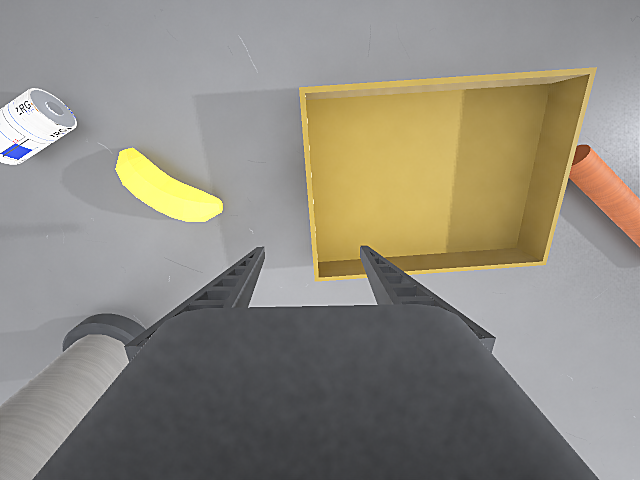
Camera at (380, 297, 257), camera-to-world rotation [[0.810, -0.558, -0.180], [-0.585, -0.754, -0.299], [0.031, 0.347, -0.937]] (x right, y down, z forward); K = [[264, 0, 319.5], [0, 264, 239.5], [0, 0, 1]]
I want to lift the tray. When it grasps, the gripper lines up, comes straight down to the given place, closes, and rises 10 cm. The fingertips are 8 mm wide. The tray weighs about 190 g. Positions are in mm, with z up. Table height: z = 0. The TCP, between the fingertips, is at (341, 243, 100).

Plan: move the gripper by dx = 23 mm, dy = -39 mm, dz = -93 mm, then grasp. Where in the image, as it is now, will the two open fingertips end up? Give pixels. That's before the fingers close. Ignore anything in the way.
(323, 232) and (384, 231)

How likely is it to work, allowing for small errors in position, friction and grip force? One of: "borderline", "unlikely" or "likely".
unlikely

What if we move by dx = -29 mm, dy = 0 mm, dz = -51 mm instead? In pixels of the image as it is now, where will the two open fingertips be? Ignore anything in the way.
(247, 247) and (320, 246)

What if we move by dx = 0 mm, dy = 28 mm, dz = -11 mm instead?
(239, 213) and (333, 212)
